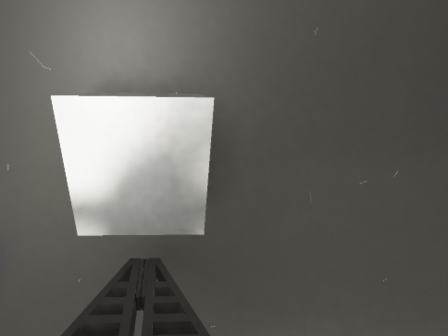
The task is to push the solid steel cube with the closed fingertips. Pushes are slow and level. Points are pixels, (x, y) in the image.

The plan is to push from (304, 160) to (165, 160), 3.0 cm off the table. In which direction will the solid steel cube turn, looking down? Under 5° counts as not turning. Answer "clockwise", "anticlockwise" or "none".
none
